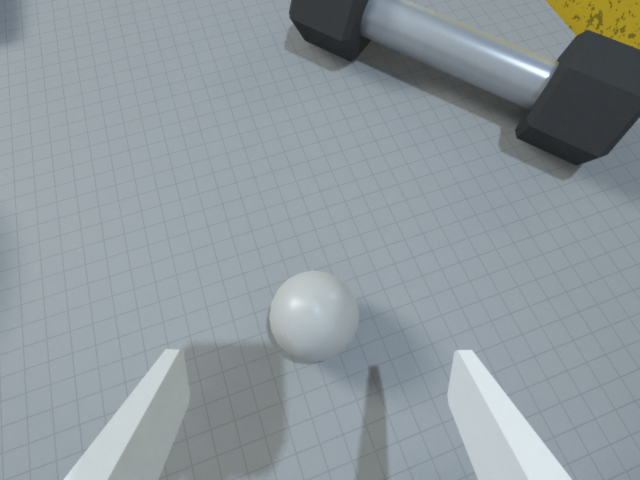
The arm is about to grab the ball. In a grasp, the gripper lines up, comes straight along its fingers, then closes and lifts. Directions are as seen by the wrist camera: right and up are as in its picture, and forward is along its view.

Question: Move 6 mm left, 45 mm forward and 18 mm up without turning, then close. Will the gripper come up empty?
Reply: Yes

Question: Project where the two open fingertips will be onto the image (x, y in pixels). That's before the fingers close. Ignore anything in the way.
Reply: [211, 282] and [392, 282]

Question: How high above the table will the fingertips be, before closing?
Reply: 33 mm

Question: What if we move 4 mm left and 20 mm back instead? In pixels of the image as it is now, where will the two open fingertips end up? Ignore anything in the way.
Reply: [130, 407] and [463, 408]

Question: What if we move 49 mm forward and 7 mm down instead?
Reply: [231, 347] and [407, 348]

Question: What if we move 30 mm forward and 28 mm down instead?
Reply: [218, 425] and [419, 425]
